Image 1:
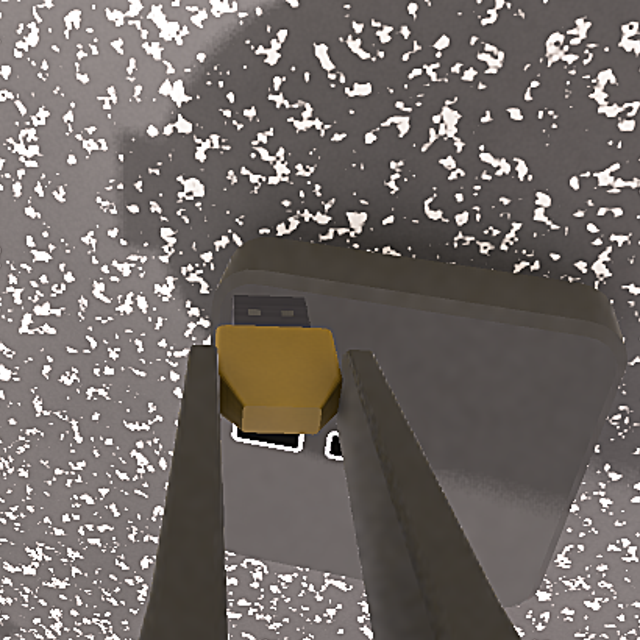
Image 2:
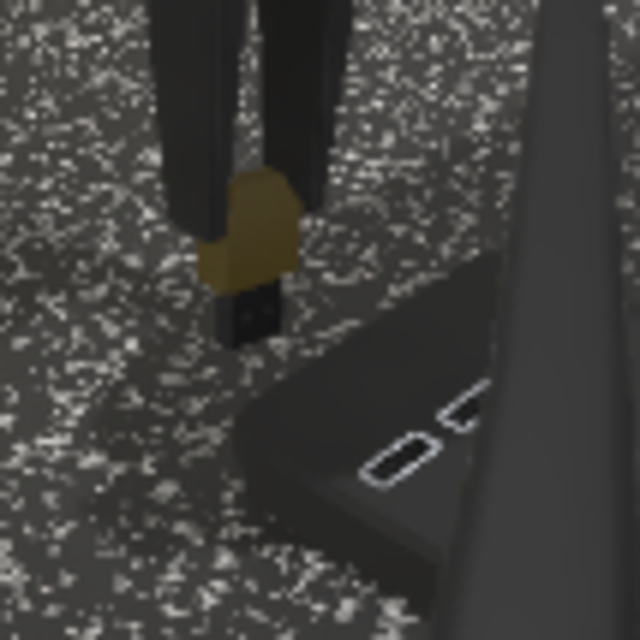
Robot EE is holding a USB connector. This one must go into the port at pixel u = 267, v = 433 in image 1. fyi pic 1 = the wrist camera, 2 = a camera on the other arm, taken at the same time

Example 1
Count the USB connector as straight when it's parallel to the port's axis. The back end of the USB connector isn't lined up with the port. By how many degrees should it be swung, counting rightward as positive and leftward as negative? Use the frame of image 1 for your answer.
-13°
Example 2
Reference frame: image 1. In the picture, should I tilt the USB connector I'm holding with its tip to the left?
No
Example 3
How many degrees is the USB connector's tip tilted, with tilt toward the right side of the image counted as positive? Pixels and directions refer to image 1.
-13°
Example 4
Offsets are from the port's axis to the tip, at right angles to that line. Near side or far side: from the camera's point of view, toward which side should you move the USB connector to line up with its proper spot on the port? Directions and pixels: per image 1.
Far side
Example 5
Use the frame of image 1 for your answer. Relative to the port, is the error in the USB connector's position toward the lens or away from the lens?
Toward the lens
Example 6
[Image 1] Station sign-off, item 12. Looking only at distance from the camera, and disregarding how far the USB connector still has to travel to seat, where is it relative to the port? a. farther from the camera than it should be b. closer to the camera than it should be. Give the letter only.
b
